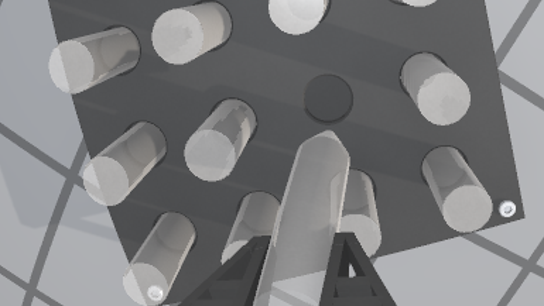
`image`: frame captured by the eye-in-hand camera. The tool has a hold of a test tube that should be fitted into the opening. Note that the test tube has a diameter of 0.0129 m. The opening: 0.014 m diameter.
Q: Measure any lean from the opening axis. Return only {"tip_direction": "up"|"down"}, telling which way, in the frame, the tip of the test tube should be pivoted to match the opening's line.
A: {"tip_direction": "down"}

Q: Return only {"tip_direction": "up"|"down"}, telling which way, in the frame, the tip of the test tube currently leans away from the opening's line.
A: {"tip_direction": "up"}

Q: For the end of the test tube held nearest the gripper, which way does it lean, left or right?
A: left

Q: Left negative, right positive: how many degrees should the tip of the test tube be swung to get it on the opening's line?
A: -7°

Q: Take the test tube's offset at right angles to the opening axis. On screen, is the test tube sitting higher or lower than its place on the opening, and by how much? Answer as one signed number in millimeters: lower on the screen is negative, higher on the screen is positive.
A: -4.4 mm

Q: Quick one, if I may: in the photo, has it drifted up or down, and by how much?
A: Down, 4.4 mm
